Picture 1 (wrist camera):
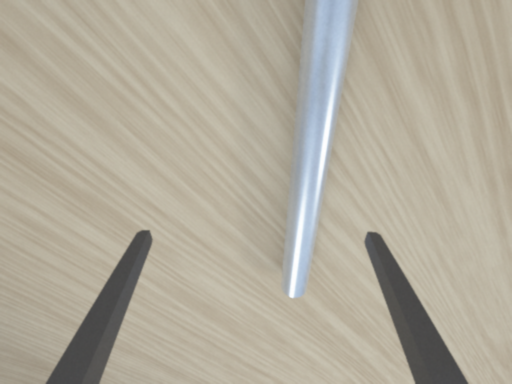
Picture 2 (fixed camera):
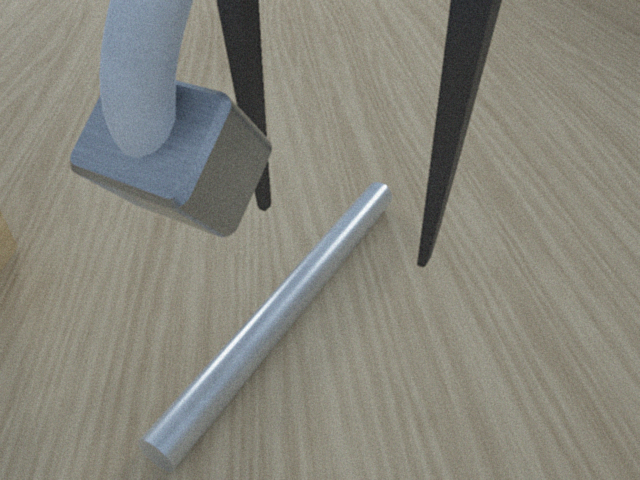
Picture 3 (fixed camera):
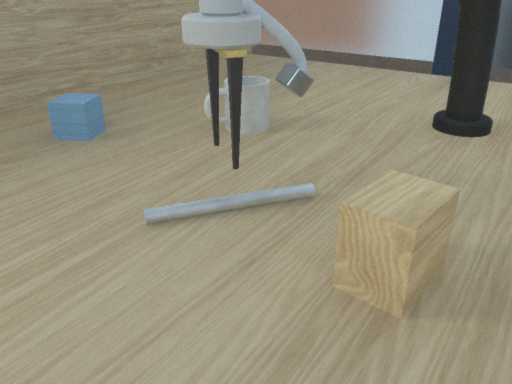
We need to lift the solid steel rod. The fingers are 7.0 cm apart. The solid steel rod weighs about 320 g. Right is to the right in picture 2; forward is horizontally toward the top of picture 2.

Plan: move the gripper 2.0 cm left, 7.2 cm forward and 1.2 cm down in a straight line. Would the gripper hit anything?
No.
